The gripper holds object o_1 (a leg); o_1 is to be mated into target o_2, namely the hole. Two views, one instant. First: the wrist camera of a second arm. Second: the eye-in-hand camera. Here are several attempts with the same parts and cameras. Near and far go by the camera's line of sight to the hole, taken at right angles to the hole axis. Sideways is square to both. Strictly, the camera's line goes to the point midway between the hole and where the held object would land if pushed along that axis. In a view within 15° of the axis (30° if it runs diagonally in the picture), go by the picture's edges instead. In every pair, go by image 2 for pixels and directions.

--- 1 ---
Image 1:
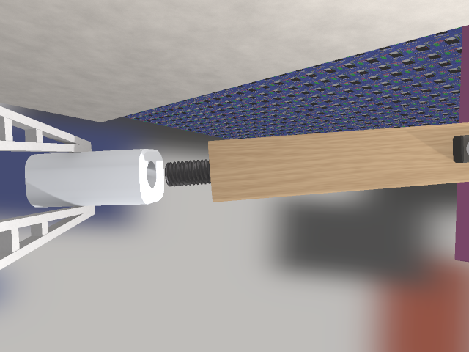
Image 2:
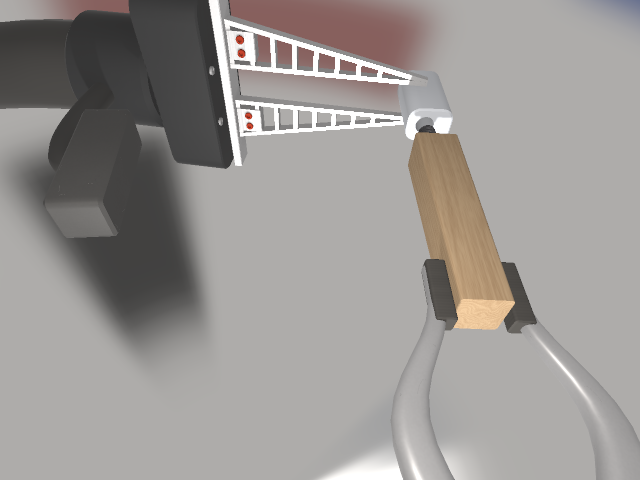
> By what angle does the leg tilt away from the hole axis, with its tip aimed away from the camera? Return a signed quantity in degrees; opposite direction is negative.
2
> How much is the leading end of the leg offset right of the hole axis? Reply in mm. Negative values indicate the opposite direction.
0
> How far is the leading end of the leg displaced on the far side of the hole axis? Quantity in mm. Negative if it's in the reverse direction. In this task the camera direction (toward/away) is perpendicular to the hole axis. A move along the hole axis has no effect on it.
0
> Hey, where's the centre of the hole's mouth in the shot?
[424, 125]
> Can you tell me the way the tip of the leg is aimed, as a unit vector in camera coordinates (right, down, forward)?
[0.03, -0.73, 0.68]
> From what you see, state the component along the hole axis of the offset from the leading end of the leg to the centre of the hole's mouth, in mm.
7 mm

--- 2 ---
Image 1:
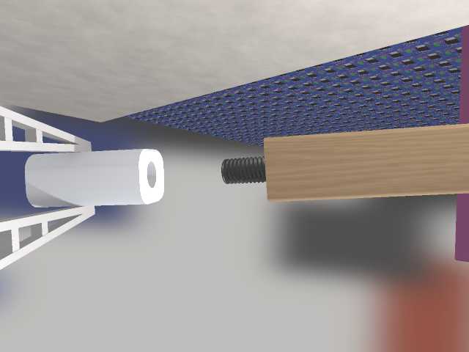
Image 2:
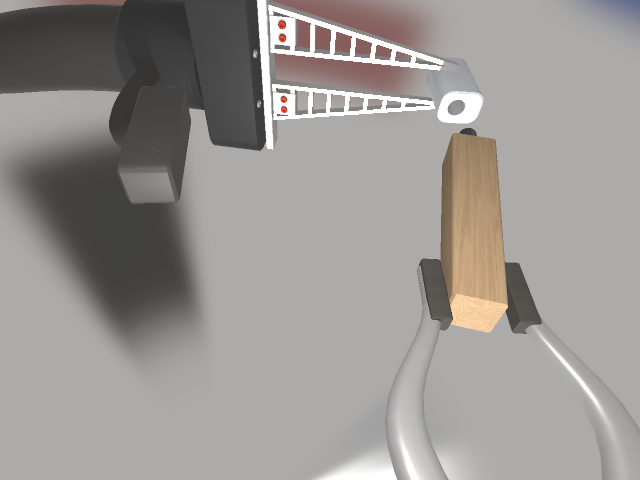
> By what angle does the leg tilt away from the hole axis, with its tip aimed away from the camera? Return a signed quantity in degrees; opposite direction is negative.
8
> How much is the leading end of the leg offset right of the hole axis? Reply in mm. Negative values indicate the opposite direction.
0
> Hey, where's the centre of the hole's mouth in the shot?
[456, 107]
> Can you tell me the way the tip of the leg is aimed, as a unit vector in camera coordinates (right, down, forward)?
[0.24, -0.71, 0.67]
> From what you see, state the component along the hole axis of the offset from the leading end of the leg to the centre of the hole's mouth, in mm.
30 mm

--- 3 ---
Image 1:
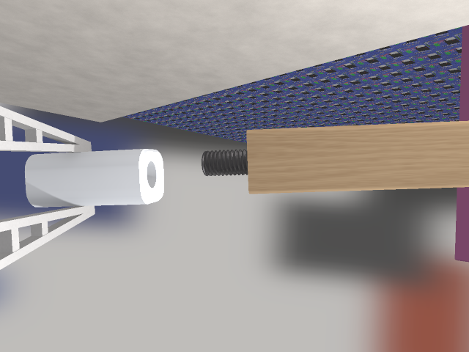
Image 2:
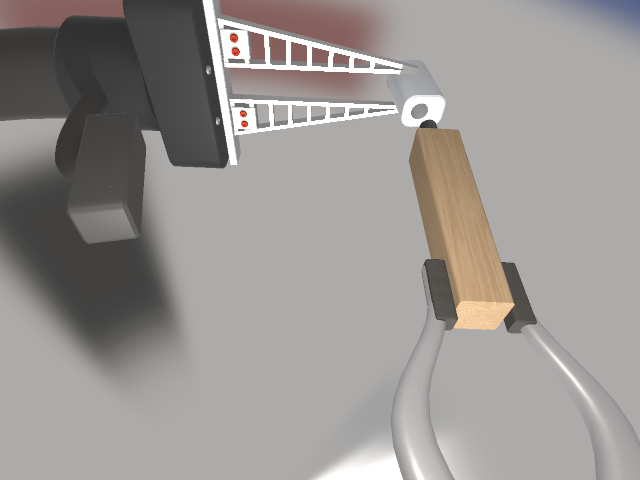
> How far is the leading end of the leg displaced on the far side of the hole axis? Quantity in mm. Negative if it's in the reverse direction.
-4
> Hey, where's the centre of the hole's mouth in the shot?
[419, 111]
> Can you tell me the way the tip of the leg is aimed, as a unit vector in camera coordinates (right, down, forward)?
[0.03, -0.75, 0.66]
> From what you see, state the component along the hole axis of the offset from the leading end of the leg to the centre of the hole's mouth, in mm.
22 mm
